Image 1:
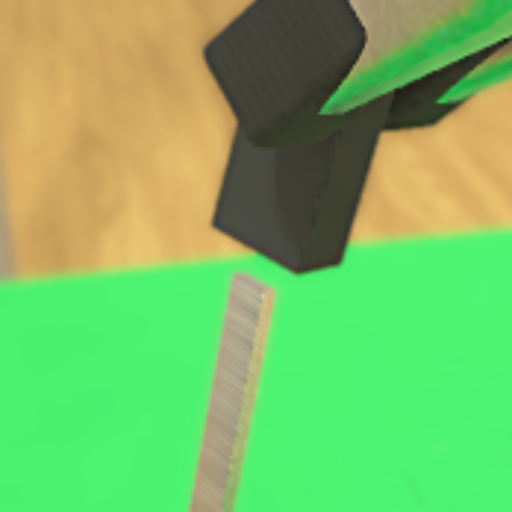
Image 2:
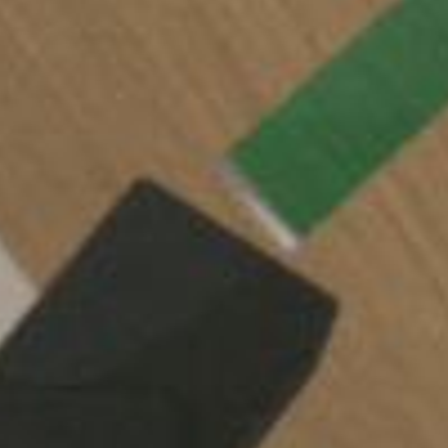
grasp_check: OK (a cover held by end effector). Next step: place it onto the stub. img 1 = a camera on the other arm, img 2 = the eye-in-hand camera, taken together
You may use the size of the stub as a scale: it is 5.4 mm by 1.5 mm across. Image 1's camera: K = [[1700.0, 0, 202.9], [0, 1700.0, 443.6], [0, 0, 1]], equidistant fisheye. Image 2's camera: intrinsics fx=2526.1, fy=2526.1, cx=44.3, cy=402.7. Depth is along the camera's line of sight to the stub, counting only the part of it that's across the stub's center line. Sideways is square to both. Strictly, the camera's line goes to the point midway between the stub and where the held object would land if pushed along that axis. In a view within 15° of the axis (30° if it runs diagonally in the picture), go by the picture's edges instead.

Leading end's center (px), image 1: (275, 247)
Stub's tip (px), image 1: (254, 280)
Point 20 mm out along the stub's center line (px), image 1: (294, 65)
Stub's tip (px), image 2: (256, 201)
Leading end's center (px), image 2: (231, 271)
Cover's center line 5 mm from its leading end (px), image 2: (169, 349)
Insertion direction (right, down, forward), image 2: [0.68, -0.61, 0.41]
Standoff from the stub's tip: 3.7 mm
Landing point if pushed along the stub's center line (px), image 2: (282, 223)
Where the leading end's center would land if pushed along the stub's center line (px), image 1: (267, 286)

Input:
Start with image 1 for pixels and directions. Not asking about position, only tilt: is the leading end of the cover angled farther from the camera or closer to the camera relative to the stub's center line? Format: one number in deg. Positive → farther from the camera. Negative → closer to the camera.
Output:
7

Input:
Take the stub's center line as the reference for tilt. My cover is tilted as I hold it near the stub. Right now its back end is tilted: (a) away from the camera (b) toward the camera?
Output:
b

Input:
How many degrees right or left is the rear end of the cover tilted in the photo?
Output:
5° right.

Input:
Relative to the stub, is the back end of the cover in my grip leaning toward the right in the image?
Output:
Yes

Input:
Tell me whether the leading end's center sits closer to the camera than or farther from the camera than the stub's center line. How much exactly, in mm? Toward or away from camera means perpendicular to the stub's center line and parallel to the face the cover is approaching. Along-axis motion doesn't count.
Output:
Closer, 1.0 mm

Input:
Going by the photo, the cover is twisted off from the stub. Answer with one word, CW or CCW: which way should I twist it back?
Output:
CW

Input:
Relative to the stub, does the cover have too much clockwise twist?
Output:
No.
